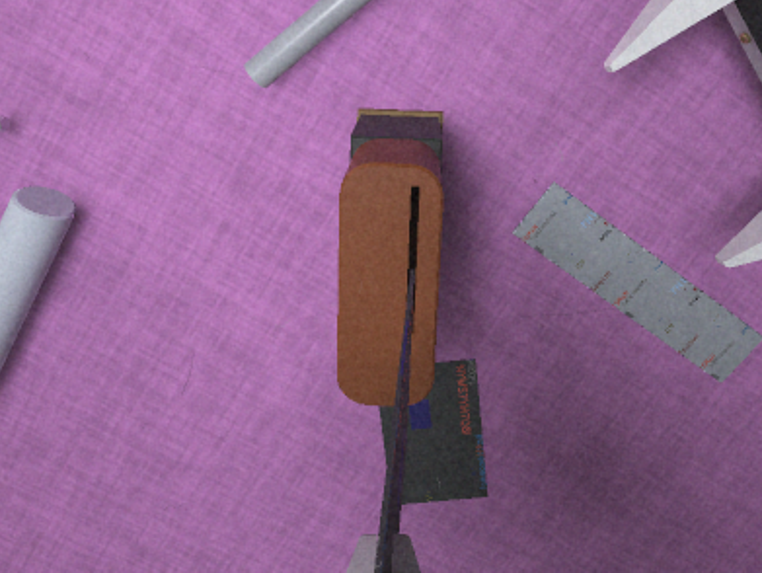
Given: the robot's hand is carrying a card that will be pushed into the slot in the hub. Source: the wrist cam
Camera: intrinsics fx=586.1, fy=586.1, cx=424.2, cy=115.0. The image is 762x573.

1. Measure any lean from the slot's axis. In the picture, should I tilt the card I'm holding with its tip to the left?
Yes
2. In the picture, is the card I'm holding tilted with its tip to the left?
No
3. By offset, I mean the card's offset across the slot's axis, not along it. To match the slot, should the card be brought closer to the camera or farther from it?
Closer
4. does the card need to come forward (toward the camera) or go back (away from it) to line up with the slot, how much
forward, 4 mm
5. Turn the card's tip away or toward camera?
away
